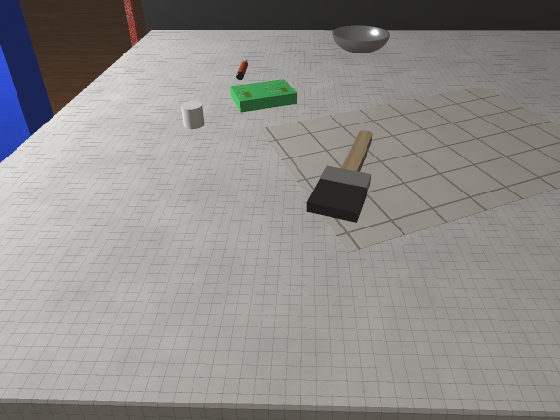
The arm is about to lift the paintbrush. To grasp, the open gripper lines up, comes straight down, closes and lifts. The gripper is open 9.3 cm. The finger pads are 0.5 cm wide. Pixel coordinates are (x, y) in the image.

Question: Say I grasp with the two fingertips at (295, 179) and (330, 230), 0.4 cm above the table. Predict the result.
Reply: It slips out as the fingers close.
